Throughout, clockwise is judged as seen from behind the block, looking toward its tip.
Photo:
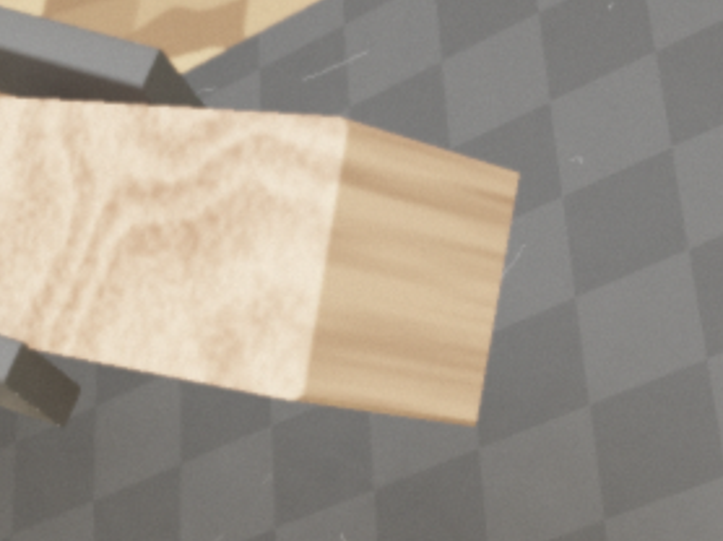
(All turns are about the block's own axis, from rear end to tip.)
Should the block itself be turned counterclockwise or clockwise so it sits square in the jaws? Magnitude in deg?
counterclockwise, 19°

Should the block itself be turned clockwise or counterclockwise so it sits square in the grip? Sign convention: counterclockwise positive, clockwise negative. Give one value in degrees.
+19
